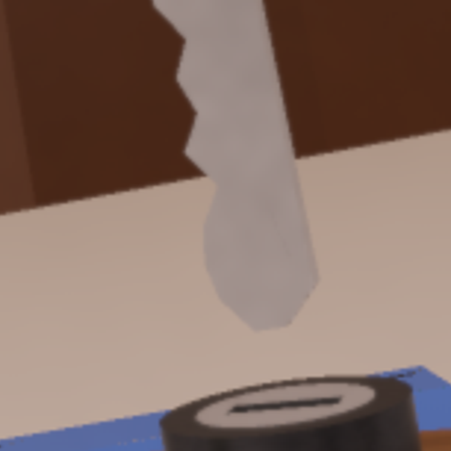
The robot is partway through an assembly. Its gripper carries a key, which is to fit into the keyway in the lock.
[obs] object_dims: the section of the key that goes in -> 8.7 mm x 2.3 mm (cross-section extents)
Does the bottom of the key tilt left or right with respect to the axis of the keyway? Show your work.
Bottom at (273, 327)
20 mm back along its center line: (223, 86)
If it were straight, that would be at (234, 85)
The difference has a component of 10.9 px left
At about 12.19 px/mm, that's 10.9 / 12.19 = 0.9 mm
Its tail end leans asin(0.9 / 20) = 3° that way, so its bottom points right
Answer: Right
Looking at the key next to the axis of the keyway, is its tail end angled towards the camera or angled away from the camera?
Away
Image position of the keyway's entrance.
(285, 405)
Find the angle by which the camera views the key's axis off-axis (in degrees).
83
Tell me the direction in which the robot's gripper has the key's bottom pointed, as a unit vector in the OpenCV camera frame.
[0.19, 0.98, -0.09]
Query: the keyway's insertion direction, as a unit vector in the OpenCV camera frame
[0.16, 0.99, -0.02]
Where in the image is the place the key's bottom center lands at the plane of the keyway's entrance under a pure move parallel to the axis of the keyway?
(285, 405)
